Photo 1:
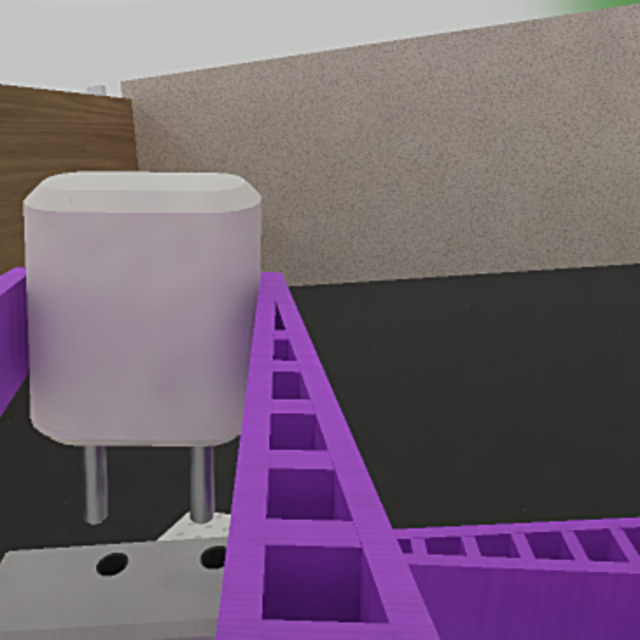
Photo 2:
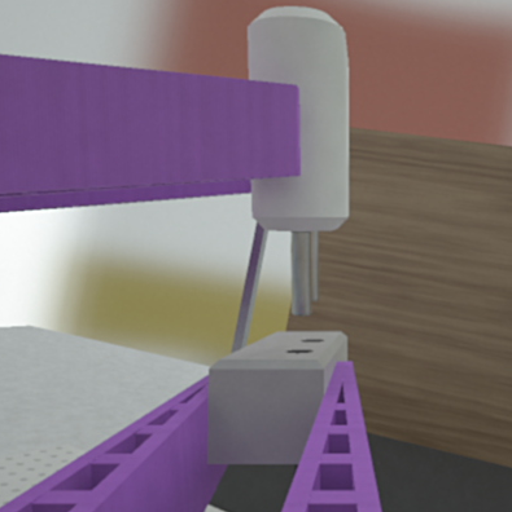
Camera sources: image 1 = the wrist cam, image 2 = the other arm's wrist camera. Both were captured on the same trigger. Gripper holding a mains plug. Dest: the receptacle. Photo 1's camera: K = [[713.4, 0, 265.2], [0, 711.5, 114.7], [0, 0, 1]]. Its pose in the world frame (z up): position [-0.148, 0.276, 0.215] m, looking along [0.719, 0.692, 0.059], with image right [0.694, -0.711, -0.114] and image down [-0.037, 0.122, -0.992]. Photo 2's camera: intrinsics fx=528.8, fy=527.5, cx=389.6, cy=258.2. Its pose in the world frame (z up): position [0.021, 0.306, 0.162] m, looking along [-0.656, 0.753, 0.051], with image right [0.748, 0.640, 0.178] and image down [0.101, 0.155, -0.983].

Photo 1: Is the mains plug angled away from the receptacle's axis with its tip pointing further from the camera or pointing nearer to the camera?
Further
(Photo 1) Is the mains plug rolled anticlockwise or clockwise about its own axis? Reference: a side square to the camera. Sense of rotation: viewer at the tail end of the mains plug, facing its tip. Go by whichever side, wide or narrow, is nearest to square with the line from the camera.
Clockwise
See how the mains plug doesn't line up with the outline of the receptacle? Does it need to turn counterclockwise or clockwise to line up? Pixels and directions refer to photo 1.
clockwise
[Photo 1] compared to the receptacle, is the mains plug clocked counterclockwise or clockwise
counterclockwise
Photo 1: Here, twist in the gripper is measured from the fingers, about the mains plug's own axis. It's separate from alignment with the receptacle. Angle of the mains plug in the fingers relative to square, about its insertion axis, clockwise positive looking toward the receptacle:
-2°
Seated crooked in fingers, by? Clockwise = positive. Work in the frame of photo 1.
-2°
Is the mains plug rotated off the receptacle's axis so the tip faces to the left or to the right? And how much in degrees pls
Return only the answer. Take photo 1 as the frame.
6° left
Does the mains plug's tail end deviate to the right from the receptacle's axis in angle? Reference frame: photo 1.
Yes
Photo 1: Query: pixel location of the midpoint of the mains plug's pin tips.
(148, 517)
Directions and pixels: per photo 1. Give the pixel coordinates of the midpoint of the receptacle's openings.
(164, 560)
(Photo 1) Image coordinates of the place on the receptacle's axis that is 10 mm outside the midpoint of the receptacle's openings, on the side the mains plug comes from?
(157, 510)
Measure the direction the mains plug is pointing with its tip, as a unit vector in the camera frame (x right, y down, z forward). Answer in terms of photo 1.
[-0.01, 0.99, 0.13]
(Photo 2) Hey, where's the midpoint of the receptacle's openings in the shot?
(306, 345)
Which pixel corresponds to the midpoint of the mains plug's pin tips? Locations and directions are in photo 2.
(306, 306)
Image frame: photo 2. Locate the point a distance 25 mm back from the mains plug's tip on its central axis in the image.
(305, 199)
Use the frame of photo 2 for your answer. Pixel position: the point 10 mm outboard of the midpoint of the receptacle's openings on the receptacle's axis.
(306, 302)
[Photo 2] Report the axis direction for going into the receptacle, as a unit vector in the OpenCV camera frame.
[0.00, 1.00, -0.04]
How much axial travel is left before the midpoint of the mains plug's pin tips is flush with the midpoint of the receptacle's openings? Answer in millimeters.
8.8 mm
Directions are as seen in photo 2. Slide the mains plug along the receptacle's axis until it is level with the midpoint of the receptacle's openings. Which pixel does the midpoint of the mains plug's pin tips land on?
(306, 344)
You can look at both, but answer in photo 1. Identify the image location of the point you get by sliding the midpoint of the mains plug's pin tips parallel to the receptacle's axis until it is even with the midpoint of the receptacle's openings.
(154, 562)
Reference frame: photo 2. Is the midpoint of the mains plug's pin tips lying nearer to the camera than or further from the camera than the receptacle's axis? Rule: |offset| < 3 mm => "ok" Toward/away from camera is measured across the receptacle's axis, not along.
ok
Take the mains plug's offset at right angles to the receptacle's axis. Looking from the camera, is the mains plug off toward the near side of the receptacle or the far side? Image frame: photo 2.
Far side
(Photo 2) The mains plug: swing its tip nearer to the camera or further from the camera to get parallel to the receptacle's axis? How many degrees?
7° nearer
